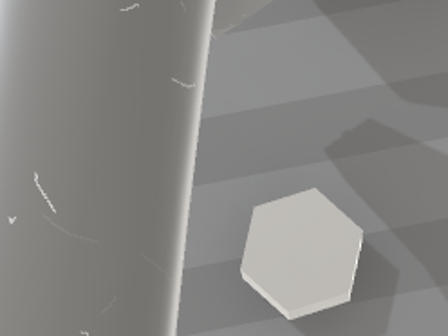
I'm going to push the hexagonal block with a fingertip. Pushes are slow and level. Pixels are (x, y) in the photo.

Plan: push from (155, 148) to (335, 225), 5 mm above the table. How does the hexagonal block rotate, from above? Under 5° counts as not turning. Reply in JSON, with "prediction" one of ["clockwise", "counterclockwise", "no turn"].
{"prediction": "clockwise"}
